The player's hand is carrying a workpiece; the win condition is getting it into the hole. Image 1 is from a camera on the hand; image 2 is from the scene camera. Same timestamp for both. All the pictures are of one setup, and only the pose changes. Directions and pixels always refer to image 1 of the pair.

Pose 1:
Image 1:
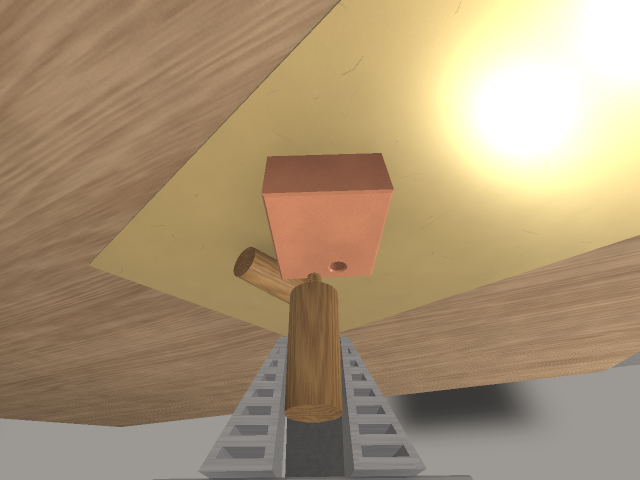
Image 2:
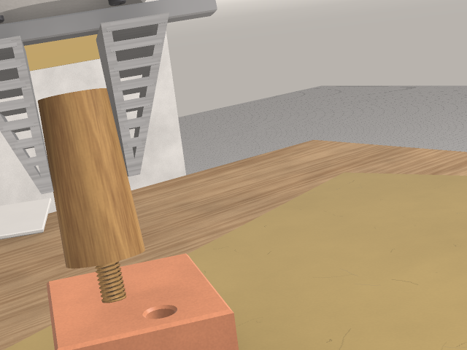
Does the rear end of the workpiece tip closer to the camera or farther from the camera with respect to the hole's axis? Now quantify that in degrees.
9° closer
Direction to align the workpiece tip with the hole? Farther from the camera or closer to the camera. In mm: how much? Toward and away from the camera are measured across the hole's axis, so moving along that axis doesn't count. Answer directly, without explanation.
1.8 mm farther

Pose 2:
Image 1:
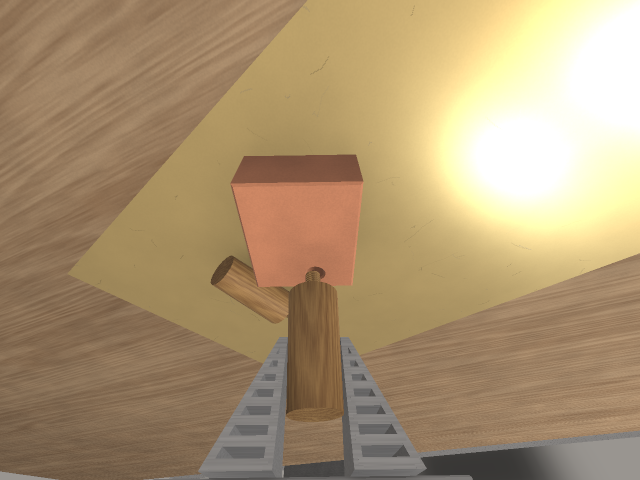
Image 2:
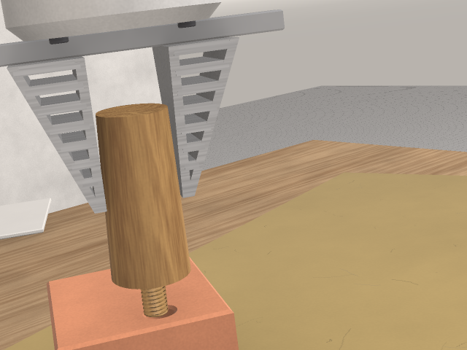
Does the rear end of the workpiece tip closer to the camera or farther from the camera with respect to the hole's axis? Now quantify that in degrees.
3° farther
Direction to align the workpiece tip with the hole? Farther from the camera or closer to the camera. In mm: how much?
0.6 mm closer

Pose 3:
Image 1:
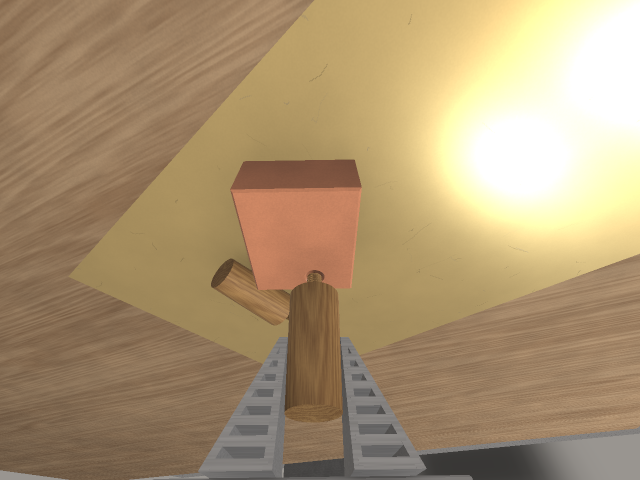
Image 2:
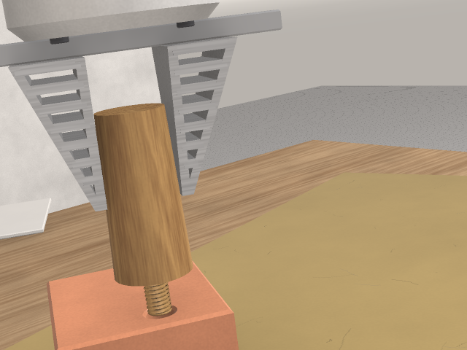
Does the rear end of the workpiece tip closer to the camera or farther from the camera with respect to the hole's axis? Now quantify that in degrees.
0°
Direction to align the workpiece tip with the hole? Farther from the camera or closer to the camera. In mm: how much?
0.0 mm
